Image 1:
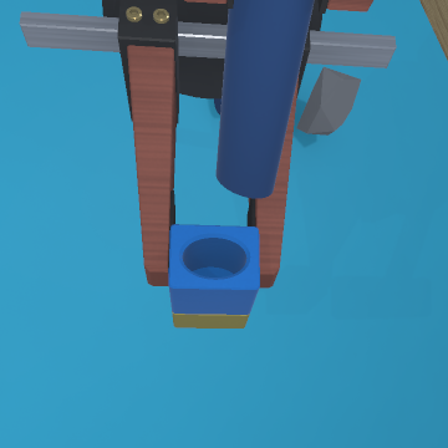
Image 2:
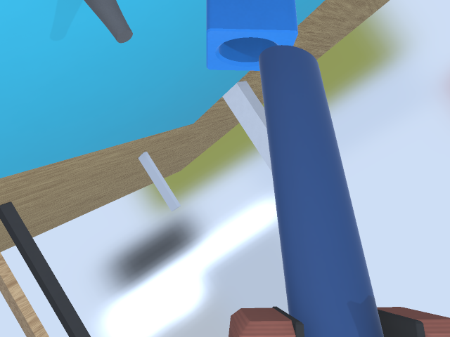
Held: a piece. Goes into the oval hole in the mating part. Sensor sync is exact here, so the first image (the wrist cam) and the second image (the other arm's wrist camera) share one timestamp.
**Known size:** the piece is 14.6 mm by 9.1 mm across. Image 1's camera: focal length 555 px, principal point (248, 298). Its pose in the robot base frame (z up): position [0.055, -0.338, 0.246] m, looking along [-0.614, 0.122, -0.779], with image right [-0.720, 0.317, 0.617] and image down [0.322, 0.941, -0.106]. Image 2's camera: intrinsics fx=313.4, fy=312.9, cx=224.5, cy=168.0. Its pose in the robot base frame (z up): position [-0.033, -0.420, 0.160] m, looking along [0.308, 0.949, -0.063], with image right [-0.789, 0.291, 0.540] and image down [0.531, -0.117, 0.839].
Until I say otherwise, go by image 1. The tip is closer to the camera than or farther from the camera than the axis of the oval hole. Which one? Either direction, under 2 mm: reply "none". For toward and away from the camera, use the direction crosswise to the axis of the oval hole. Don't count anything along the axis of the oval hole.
farther

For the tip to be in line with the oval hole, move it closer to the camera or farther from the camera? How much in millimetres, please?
closer, 14.8 mm

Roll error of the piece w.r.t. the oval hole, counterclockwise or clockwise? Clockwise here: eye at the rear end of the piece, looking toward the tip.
clockwise

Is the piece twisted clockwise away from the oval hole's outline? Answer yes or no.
Yes

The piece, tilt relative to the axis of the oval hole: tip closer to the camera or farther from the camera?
closer
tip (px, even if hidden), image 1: (244, 183)
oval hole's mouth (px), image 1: (214, 256)
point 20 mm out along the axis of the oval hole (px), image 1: (218, 222)
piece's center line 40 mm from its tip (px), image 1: (266, 32)
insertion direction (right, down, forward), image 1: [-0.10, 0.30, 0.95]
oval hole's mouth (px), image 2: (248, 53)
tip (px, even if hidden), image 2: (288, 61)
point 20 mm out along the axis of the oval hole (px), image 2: (251, 121)
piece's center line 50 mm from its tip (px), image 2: (334, 316)
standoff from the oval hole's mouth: 12.2 mm
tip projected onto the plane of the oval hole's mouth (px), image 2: (285, 15)
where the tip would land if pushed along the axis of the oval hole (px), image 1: (240, 206)

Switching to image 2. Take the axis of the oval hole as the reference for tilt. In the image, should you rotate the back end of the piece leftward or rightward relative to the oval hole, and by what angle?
Leftward, 3°

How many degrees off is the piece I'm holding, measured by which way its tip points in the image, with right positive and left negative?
-3°
